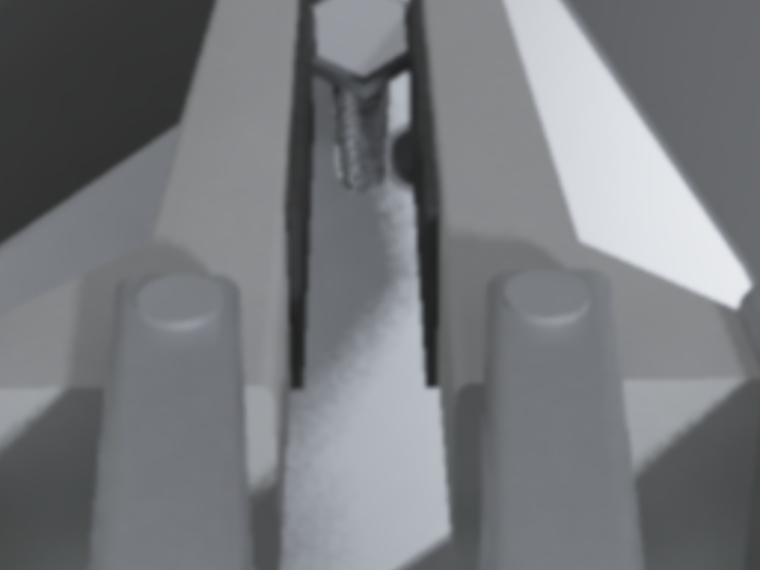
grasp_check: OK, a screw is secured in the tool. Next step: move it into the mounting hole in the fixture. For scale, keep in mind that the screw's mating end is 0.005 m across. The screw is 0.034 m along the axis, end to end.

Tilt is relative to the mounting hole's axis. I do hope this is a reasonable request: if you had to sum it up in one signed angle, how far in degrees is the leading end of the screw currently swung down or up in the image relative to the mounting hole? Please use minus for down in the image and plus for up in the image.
-23°
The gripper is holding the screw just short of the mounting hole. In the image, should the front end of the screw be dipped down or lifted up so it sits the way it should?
up
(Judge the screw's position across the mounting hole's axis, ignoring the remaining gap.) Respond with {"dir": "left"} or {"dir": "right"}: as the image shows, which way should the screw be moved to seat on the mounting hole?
{"dir": "right"}
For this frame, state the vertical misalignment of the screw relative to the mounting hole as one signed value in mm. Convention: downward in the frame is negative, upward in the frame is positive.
-0.7 mm
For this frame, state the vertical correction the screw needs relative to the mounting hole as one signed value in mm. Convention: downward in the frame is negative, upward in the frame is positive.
+0.7 mm
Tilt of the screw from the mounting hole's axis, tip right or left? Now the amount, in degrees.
Left, 1 degree
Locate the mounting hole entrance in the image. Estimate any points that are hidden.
[420, 157]
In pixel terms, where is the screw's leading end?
[362, 168]
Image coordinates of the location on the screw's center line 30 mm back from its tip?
[360, 47]
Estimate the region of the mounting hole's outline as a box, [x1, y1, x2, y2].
[389, 126, 451, 188]
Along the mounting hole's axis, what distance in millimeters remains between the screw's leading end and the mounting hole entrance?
Can't tell exactly from nearly end-on: probably 0 to 12 mm. A look from the side would help.
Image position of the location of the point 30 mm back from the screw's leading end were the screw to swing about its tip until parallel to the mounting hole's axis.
[353, 199]
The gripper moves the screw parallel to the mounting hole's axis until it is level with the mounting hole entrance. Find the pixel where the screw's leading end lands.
[363, 164]
